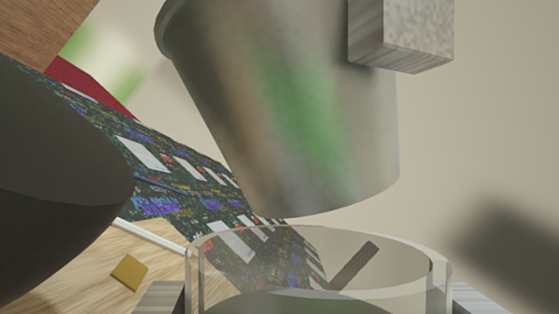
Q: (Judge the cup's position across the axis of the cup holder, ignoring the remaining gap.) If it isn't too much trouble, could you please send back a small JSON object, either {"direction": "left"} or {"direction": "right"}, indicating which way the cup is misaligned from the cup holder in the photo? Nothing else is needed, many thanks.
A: {"direction": "right"}

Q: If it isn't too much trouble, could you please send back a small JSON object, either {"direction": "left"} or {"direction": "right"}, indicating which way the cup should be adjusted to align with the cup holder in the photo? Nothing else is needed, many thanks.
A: {"direction": "left"}

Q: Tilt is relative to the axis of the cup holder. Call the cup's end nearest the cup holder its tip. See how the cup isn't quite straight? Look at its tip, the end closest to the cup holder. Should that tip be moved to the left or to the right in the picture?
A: Left

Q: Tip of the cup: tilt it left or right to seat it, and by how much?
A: Left by 16°

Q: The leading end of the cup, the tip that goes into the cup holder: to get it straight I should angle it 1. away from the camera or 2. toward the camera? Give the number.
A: 2

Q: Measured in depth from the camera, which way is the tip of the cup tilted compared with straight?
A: Away from the camera

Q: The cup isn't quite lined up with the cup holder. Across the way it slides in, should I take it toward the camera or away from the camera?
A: toward

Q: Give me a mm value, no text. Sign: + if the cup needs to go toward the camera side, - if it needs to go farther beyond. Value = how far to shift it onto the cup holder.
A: 18.7
